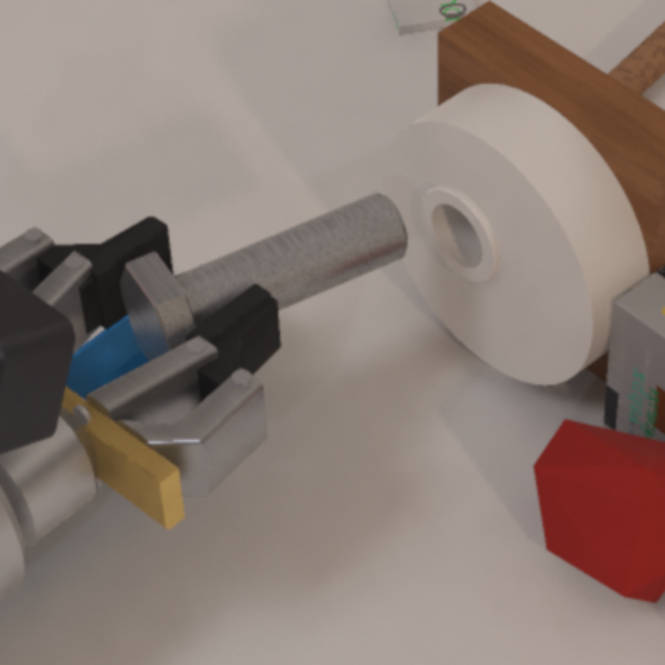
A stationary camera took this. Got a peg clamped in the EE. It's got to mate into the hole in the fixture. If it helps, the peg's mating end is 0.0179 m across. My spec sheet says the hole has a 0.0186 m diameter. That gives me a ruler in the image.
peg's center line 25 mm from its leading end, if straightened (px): [318, 272]
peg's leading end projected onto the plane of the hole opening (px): [437, 193]
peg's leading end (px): [393, 223]
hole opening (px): [456, 236]
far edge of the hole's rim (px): [441, 245]

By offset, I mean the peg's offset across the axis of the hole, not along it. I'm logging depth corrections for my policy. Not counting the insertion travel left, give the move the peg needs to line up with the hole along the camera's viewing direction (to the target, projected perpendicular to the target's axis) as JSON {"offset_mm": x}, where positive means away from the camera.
{"offset_mm": 3.6}

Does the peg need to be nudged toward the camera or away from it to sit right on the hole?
Away from it

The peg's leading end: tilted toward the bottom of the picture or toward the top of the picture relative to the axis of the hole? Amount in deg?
10° down

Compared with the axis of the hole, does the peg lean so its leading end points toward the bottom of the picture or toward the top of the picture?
down

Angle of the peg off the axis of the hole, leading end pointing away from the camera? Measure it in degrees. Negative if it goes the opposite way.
-9

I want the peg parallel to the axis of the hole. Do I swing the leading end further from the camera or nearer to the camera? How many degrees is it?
9° further
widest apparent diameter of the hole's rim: 73 px
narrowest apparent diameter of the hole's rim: 37 px
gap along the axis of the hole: 15.5 mm

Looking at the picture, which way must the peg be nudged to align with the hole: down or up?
Down

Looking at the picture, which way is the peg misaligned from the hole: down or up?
Up
